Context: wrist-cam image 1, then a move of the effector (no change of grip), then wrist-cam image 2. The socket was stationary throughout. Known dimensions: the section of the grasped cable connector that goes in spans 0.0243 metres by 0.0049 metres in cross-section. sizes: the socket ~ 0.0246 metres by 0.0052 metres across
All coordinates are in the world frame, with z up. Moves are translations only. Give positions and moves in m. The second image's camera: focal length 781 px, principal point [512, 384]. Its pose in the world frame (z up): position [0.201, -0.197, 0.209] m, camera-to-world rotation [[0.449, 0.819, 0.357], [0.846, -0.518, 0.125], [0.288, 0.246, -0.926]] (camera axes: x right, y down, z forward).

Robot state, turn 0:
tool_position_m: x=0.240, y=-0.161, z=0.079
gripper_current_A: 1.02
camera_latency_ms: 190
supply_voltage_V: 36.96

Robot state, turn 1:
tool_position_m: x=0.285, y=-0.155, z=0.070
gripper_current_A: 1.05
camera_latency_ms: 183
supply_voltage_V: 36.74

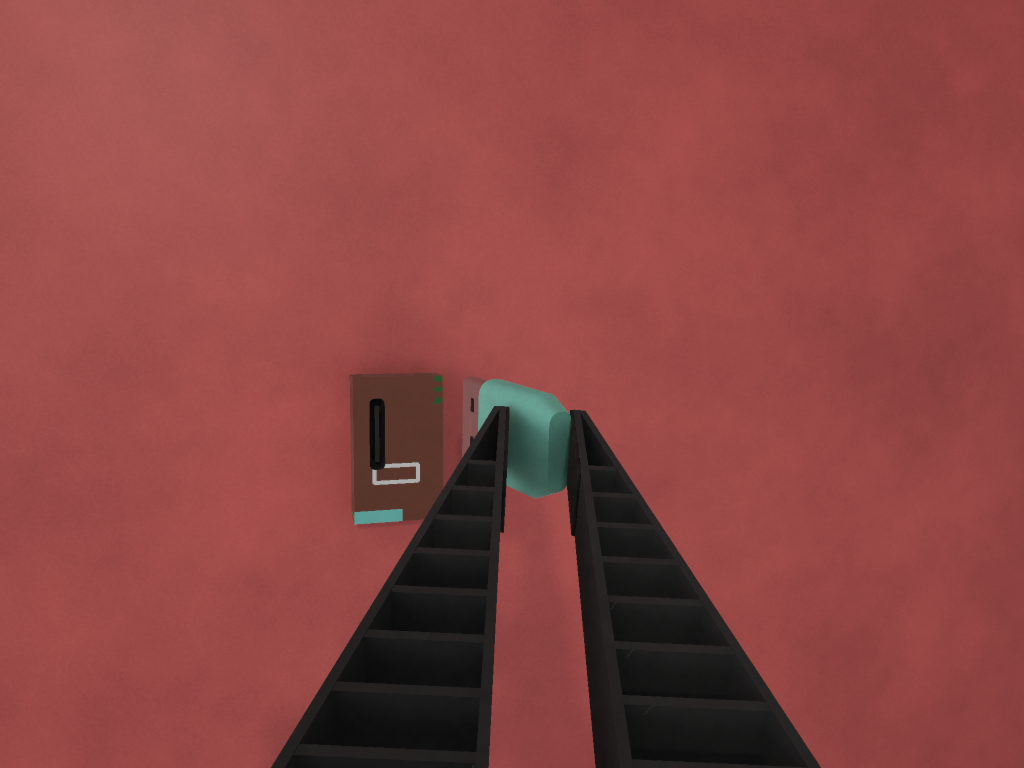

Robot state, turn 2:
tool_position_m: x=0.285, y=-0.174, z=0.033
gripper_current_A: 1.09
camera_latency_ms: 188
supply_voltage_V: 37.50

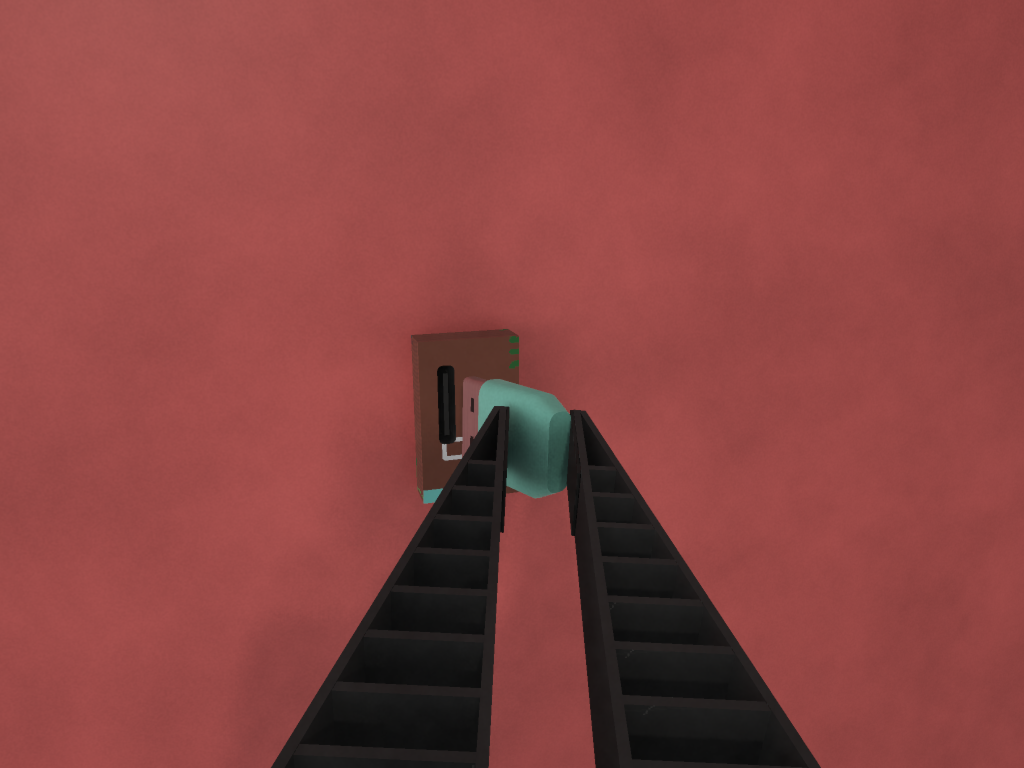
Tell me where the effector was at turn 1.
x=0.285, y=-0.155, z=0.070
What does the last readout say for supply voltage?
37.50 V
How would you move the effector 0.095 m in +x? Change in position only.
x=0.095, y=0.000, z=0.000
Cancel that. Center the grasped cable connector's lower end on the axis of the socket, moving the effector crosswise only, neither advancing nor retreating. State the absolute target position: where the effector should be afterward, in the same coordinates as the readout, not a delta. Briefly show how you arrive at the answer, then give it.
Now at x=0.285, y=-0.174, z=0.033
Move by x=0.000, y=-0.003, z=0.000
x: 0.285 + 0.000 = 0.285
y: -0.174 - 0.003 = -0.177
z: 0.033 + 0.000 = 0.033
So: x=0.285, y=-0.177, z=0.033
